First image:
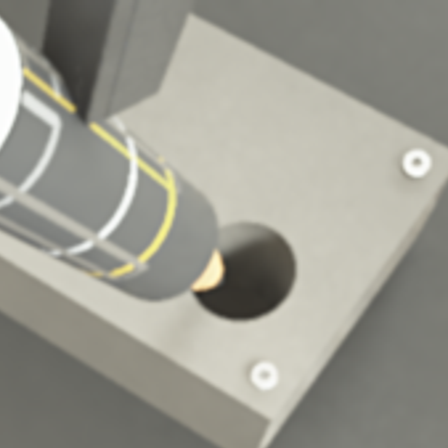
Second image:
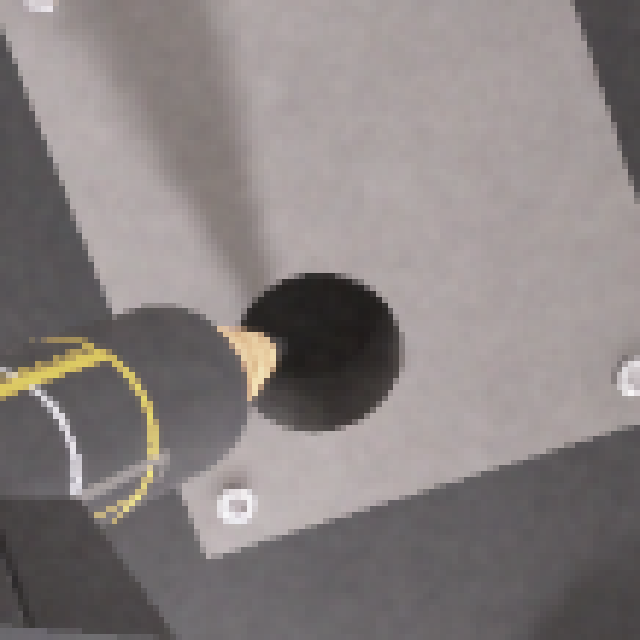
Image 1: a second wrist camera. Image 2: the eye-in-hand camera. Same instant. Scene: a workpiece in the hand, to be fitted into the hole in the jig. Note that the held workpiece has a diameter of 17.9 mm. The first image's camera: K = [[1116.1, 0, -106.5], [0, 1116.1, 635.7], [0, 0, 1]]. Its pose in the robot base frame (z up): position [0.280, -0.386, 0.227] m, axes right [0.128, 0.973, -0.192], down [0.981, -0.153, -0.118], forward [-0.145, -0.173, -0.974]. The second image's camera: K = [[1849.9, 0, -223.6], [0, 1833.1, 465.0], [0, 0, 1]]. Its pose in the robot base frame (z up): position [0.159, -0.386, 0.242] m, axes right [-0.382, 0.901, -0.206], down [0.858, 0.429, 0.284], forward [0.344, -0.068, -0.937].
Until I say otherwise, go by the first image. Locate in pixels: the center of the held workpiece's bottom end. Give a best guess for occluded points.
(218, 279)
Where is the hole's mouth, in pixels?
(242, 271)
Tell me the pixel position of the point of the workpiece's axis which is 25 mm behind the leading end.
(172, 250)
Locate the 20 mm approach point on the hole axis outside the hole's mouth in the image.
(256, 216)
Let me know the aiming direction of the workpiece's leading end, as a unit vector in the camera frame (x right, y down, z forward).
[0.53, -0.08, 0.84]
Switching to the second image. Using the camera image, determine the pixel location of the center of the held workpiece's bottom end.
(277, 344)
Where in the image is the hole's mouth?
(316, 353)
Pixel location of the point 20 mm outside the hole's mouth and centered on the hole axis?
(329, 397)
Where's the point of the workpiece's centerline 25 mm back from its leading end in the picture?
(186, 382)
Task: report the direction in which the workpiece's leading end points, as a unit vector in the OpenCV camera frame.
[0.58, -0.21, 0.78]
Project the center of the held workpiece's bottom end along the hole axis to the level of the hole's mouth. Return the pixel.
(277, 343)
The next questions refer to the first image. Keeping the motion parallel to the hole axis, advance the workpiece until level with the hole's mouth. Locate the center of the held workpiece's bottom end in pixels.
(217, 281)
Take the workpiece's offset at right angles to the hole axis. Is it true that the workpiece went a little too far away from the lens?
No
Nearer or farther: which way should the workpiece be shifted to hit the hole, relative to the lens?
Farther
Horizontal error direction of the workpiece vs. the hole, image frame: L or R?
L
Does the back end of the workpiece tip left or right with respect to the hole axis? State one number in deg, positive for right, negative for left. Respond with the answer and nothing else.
-18
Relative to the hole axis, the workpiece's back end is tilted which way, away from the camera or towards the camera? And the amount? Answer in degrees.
16 degrees towards
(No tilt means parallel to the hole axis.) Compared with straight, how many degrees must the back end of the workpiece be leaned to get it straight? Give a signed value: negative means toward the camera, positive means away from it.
+16°
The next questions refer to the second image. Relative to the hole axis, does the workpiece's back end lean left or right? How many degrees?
24 degrees left
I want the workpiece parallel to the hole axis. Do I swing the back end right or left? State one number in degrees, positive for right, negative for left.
24
